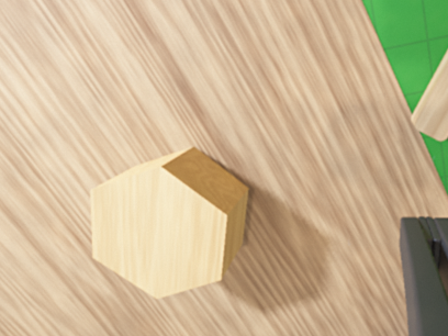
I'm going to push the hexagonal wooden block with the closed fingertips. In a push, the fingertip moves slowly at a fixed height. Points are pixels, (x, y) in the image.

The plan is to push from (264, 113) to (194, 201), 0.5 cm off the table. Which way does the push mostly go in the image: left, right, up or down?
down

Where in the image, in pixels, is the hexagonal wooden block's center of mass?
(175, 220)

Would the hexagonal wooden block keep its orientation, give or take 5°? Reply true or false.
true
